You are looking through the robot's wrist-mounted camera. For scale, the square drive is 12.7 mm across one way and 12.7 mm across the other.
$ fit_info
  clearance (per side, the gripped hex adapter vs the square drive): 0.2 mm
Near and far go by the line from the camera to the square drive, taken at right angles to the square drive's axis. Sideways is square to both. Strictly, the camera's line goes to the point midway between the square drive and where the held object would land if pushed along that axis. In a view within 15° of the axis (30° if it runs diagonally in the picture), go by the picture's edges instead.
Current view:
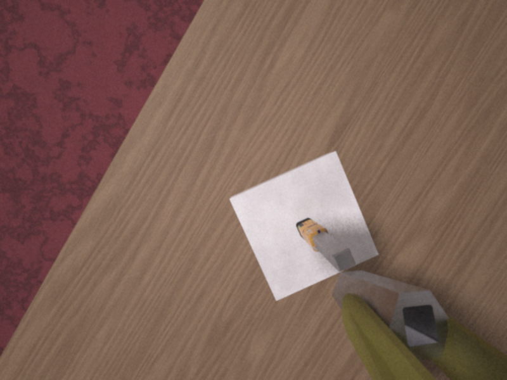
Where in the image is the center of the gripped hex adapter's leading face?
x=353, y=292
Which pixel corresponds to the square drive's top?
x=344, y=260
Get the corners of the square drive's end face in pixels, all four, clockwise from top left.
x=334, y=256, x=348, y=249, x=354, y=264, x=340, y=271
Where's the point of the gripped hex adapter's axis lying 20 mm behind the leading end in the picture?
x=379, y=305
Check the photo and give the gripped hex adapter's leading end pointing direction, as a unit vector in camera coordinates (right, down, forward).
[-0.14, 0.19, 0.97]
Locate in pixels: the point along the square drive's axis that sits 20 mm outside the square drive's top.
x=361, y=274
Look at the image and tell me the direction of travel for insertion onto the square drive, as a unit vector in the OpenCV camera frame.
[-0.03, -0.06, 1.00]
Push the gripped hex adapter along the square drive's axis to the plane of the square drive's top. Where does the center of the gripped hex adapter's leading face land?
x=337, y=275
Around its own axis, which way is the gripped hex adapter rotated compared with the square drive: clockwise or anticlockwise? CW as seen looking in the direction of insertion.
clockwise
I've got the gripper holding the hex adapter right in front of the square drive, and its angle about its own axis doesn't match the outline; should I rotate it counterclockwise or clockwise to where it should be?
Rotate it 23° counterclockwise.
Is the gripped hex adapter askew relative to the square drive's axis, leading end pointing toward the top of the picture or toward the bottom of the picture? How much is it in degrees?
down, 15°
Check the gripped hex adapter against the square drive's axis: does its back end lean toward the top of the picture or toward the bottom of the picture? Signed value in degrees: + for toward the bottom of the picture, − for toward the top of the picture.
-15
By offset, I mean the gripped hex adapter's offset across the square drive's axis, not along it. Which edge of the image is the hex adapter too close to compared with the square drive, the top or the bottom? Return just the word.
bottom
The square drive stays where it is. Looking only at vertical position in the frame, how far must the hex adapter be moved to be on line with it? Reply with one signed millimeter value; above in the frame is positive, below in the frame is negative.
+10.3 mm
